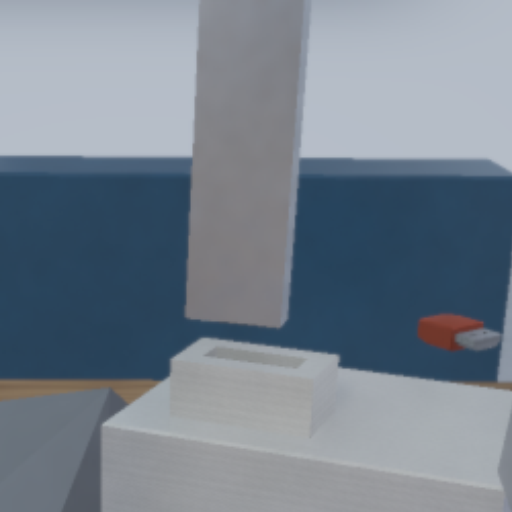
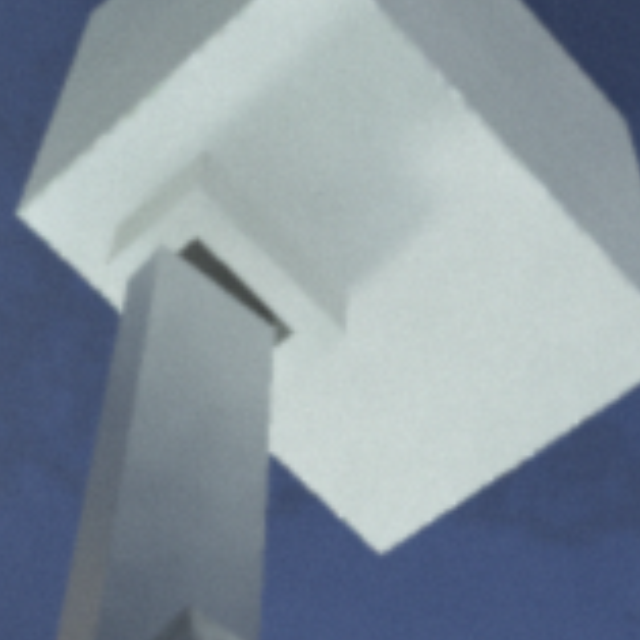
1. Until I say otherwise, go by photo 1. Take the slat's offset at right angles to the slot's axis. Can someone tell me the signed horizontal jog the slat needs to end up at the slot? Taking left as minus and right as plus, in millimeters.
+3.2 mm

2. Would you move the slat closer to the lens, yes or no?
Yes

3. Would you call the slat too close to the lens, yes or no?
No

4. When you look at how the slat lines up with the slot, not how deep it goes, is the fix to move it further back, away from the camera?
No
